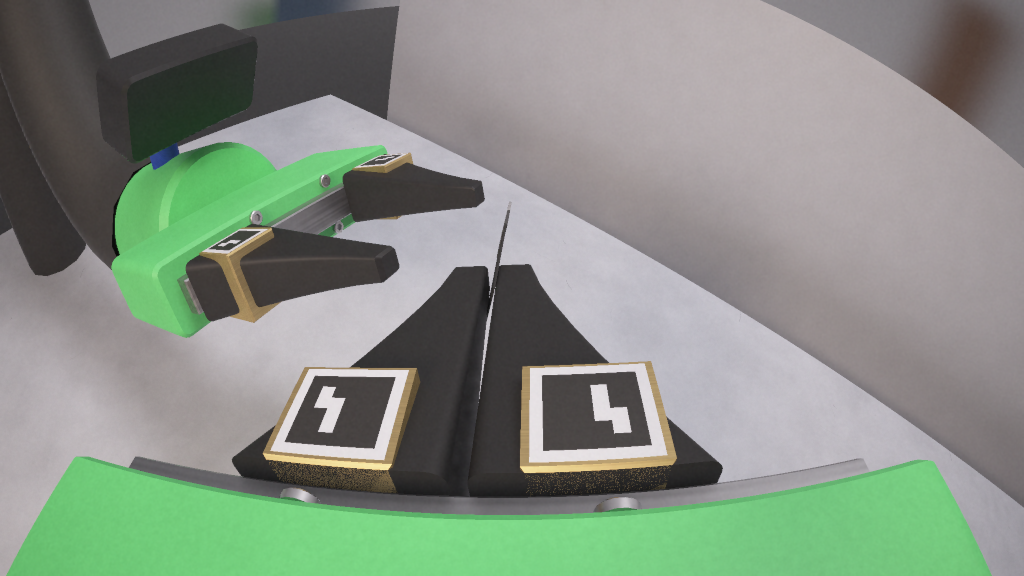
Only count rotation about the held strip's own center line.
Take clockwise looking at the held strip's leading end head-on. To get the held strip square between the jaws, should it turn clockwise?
yes

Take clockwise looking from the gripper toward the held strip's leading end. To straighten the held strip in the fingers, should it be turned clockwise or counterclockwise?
counterclockwise

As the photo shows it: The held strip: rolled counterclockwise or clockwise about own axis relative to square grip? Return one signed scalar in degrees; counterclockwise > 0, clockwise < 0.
-16
